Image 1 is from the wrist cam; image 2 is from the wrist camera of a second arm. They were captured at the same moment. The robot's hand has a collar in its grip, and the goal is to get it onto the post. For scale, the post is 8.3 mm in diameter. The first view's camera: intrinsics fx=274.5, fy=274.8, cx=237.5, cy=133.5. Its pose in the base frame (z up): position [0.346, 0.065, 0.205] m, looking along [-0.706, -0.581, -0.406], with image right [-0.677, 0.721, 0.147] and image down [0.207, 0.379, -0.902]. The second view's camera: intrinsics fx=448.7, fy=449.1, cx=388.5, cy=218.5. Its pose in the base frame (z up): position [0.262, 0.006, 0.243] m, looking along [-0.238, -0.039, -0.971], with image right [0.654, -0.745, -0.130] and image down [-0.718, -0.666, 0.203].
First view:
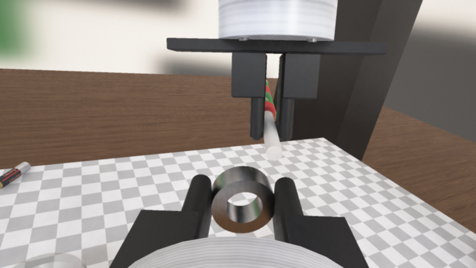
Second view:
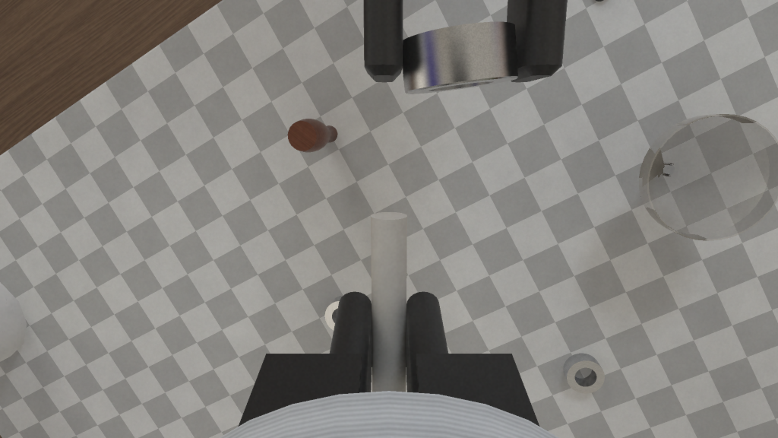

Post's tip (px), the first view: [274, 153]
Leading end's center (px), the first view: [241, 191]
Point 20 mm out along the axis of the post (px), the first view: [278, 174]
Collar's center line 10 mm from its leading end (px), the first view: [243, 207]
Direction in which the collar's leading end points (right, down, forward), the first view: [-0.09, -0.40, 0.91]
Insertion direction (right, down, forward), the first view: [0.03, -0.39, 0.92]
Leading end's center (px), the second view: [460, 86]
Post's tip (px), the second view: [388, 215]
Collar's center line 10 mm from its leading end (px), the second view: [456, 39]
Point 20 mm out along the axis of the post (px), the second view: [388, 126]
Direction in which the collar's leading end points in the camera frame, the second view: [0.12, 0.97, 0.21]
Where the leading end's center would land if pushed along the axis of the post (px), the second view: [456, 212]
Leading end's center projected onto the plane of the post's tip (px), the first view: [242, 158]
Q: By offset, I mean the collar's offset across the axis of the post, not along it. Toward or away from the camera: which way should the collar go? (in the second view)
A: Toward the camera
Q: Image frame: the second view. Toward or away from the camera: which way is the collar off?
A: Away from the camera
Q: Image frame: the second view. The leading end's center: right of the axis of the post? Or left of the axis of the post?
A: Right
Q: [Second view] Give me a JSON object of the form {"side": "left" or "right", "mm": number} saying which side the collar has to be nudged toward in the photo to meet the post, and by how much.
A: {"side": "left", "mm": 15.6}
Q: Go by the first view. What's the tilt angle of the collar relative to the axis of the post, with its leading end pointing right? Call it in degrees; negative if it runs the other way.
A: -7
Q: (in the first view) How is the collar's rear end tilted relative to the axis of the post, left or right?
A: Right
